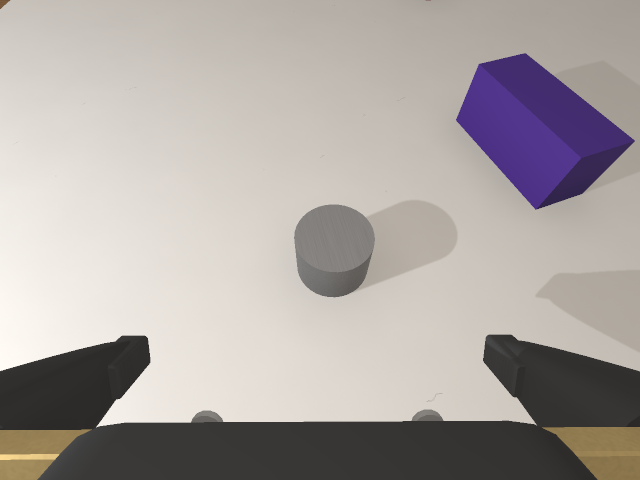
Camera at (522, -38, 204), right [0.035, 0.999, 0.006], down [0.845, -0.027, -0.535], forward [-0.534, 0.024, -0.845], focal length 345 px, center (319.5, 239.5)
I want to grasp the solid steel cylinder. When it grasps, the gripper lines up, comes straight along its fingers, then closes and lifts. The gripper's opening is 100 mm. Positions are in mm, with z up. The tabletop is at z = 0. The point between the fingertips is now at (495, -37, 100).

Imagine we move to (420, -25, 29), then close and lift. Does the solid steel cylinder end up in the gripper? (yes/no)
yes
